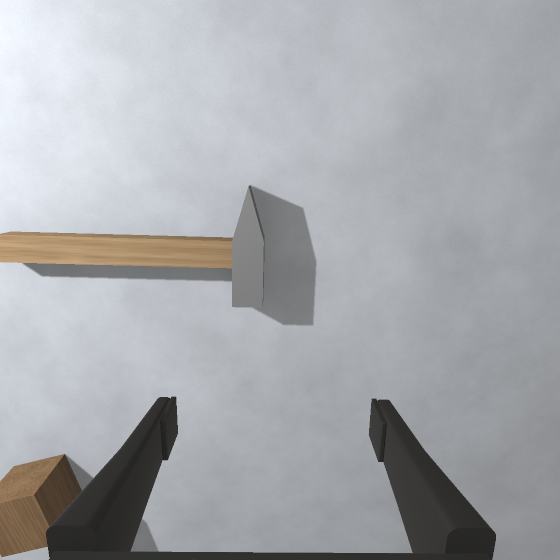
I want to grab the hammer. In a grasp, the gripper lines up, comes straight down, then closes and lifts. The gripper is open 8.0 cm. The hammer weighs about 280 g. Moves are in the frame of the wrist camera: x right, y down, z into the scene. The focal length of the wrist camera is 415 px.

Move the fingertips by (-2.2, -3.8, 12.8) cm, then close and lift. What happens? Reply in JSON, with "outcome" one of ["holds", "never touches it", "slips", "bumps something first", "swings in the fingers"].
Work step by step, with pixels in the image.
Open fingertips: (190, 305) and (300, 306)
Their height above the table: 1.7 cm
Way in: clear.
The fingers overlap it by 0.5 cm from their tips.
Width at the pads: 2.1 cm
Once gripped, the pads press on it head-on.
Weight: about 280 g
Center of mass: (233, 256), 3.4 cm horizontally from the middle of where it's gripped
The pads can hold that.
Answer: {"outcome": "holds"}
